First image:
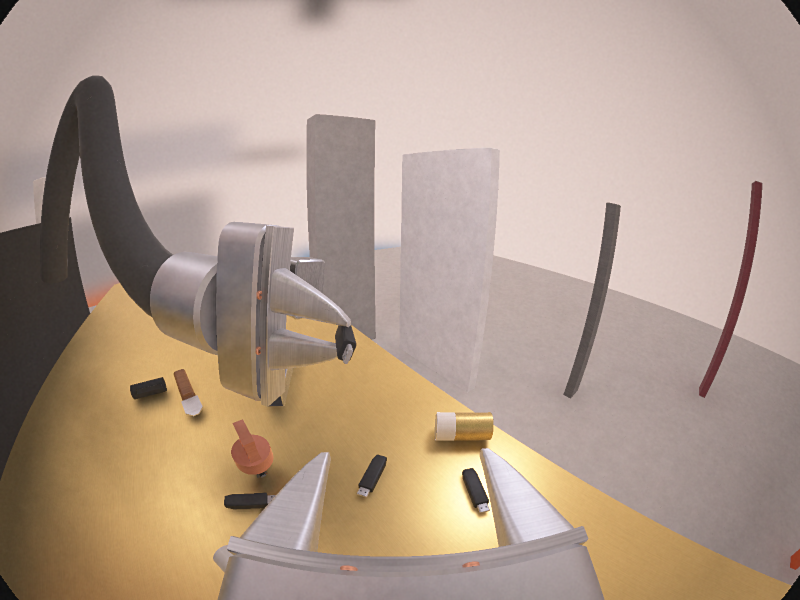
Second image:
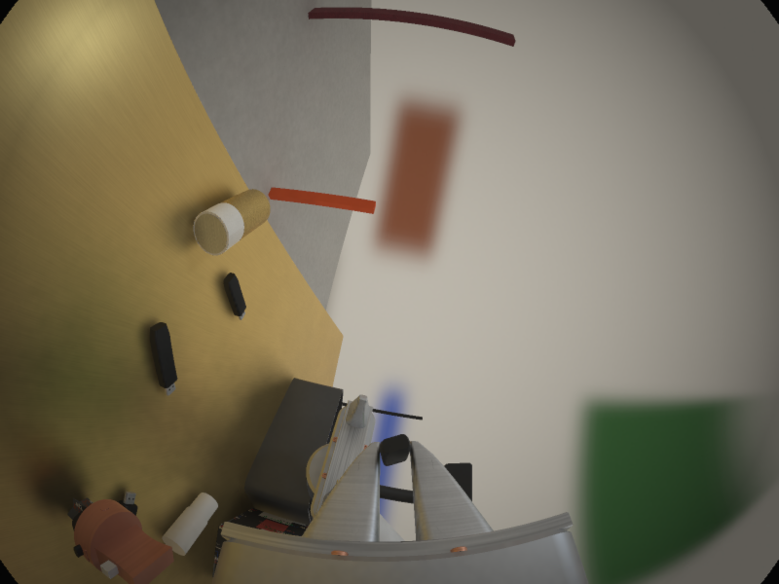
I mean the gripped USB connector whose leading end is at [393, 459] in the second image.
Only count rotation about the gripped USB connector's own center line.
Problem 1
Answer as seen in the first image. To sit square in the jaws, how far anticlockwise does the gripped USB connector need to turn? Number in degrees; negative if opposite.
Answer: 16
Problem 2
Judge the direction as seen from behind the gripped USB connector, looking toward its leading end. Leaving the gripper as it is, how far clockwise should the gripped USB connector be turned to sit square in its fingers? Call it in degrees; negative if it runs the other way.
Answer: 16
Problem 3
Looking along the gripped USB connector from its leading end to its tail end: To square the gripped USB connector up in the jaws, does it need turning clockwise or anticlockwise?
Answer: Anticlockwise
